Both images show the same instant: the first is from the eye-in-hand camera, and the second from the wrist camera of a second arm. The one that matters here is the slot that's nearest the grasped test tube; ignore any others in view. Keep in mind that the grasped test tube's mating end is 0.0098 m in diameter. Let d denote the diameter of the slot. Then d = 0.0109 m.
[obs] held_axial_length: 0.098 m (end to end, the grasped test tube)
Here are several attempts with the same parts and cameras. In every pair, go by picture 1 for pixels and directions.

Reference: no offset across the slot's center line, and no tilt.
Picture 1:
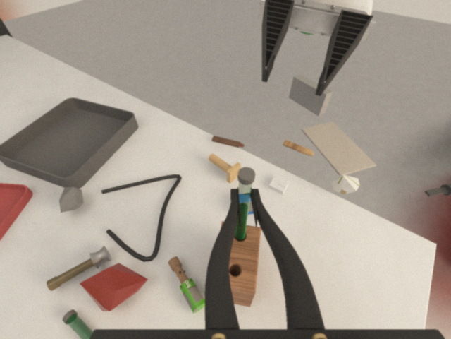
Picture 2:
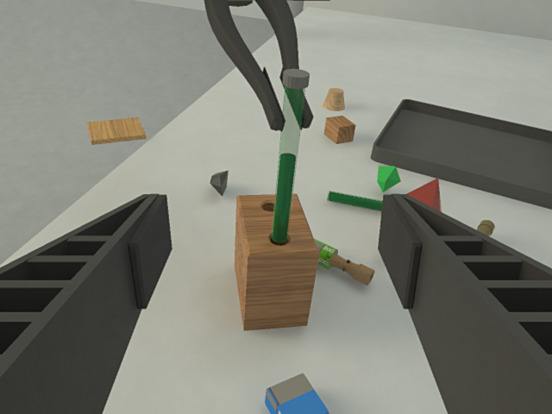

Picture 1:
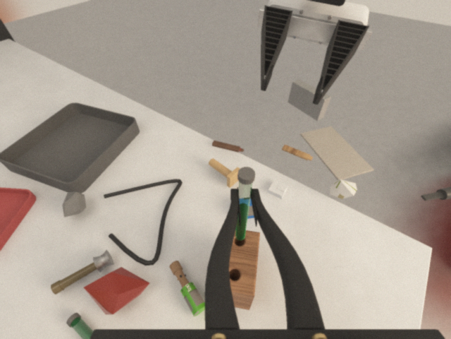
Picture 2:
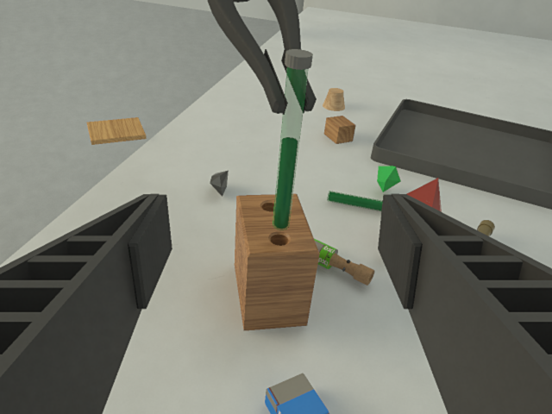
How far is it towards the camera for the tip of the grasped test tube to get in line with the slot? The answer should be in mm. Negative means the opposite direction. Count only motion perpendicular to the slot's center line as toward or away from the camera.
0.4

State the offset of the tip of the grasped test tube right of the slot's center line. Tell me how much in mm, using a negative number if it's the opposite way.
0.2

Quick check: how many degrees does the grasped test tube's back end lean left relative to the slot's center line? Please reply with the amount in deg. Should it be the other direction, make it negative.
0

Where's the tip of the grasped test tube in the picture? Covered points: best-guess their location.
(240, 236)

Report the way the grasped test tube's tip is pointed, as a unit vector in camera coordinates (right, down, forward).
[0.00, 0.66, 0.75]

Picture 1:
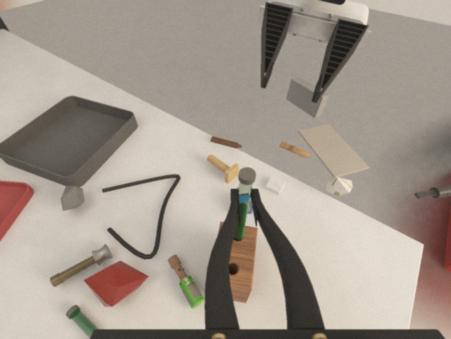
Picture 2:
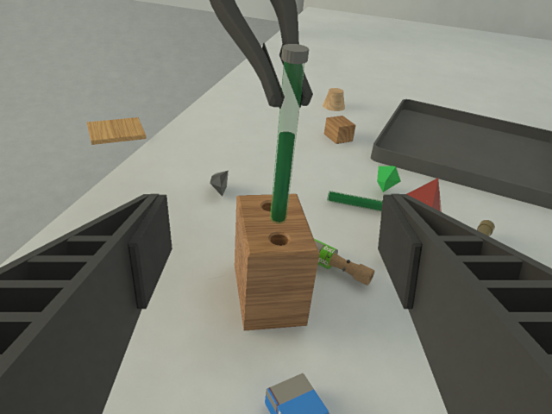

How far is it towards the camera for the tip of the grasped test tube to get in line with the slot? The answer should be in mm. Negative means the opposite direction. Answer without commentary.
-4.3

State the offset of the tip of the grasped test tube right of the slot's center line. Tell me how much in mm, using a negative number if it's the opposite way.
0.8

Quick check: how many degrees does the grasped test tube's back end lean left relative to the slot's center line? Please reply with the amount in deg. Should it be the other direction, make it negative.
0

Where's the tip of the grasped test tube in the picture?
(238, 235)

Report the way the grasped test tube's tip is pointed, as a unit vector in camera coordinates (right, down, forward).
[-0.02, 0.65, 0.76]

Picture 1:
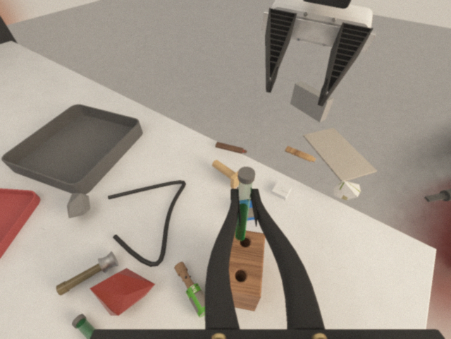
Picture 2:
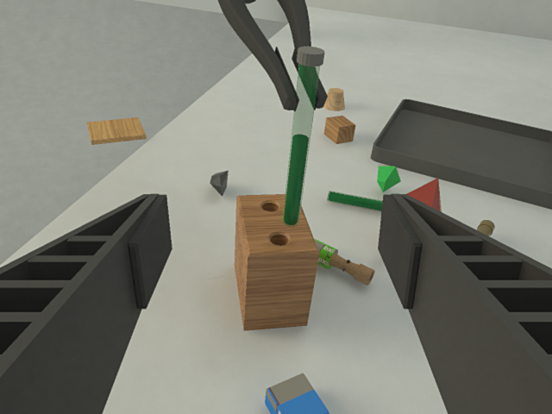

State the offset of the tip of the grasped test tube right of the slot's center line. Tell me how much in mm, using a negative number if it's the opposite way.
-5.7

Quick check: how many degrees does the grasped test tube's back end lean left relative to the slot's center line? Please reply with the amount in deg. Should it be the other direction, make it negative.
0

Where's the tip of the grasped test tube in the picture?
(239, 237)

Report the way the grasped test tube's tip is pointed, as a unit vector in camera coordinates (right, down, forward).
[0.00, 0.67, 0.74]
